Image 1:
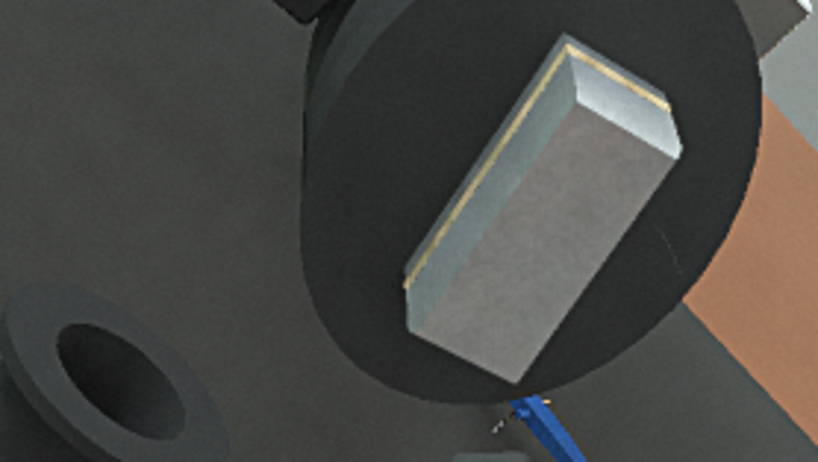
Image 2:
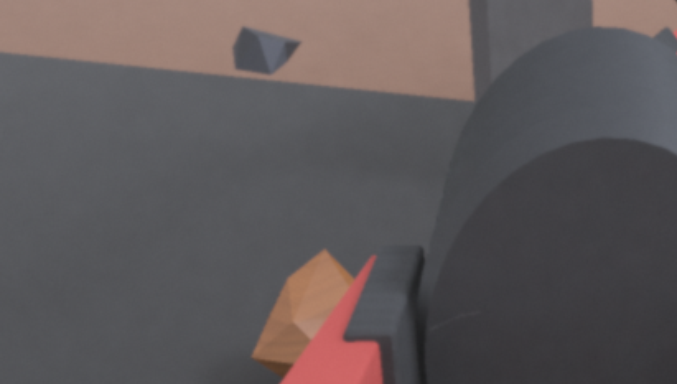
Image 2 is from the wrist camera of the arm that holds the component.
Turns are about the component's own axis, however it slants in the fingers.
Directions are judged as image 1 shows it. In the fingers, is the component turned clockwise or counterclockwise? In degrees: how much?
11° counterclockwise
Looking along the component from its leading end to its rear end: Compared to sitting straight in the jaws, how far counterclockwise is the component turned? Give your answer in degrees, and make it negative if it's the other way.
11
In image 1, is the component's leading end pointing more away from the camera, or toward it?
Toward
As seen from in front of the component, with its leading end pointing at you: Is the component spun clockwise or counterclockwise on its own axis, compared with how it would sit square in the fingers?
Counterclockwise
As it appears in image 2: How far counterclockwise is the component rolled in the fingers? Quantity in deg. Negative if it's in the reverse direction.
-11
